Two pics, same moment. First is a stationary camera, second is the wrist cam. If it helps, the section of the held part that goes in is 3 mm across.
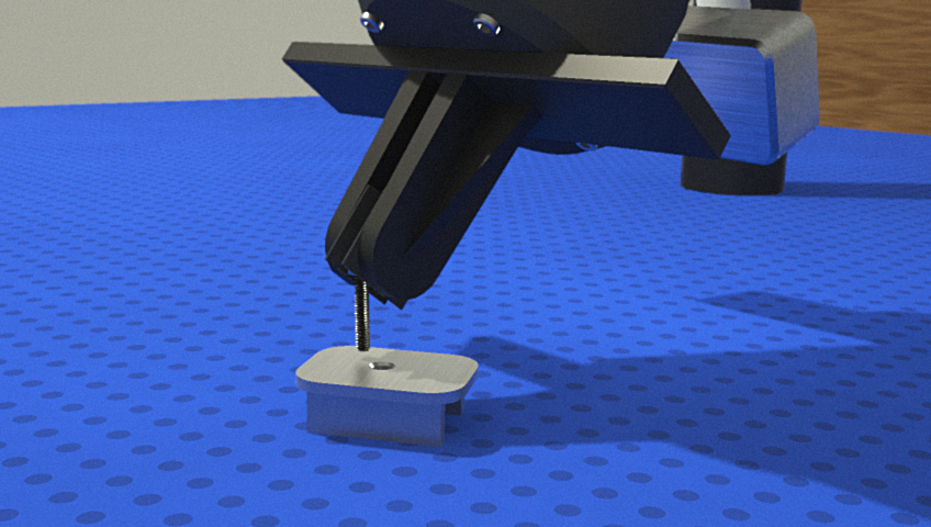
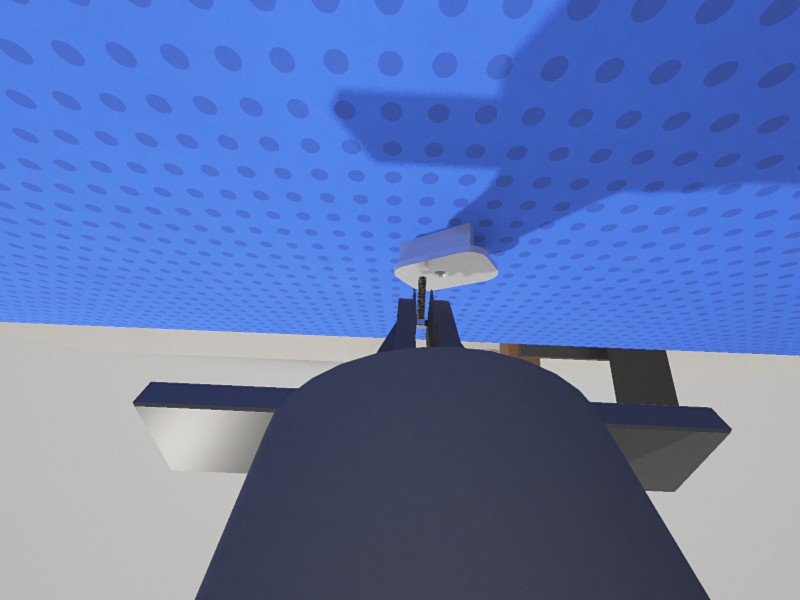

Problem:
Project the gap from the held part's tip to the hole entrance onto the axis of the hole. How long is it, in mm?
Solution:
1.7 mm

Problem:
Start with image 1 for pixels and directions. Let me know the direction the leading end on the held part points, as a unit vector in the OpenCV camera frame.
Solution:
[0.00, 0.98, 0.21]

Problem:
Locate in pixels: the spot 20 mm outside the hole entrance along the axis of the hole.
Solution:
(383, 265)

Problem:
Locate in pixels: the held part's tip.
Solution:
(363, 349)

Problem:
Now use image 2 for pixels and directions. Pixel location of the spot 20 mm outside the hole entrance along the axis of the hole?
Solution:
(440, 329)

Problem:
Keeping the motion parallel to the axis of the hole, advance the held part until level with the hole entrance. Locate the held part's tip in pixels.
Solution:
(422, 272)

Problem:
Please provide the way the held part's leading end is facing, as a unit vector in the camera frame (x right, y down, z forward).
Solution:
[0.07, -0.94, 0.33]

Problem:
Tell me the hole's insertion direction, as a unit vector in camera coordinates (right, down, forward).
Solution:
[0.04, -0.94, 0.34]

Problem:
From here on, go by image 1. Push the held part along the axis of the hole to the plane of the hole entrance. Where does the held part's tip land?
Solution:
(363, 358)

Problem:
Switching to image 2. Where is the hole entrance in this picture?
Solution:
(440, 273)

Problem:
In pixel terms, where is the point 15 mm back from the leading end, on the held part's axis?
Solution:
(420, 319)

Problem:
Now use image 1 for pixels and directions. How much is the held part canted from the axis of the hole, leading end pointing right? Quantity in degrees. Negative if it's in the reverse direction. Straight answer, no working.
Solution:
1.3

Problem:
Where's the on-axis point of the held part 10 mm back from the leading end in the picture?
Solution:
(362, 300)

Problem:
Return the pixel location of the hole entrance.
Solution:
(382, 365)

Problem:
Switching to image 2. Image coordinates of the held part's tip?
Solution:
(422, 277)

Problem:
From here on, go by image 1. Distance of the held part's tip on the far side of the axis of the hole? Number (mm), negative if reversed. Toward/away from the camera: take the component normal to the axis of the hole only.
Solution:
4.9

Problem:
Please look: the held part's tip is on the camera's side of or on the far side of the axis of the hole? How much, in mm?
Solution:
Far side, 4.9 mm

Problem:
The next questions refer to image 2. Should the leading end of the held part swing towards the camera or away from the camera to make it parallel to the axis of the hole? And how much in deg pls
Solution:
Away, 0.4 deg
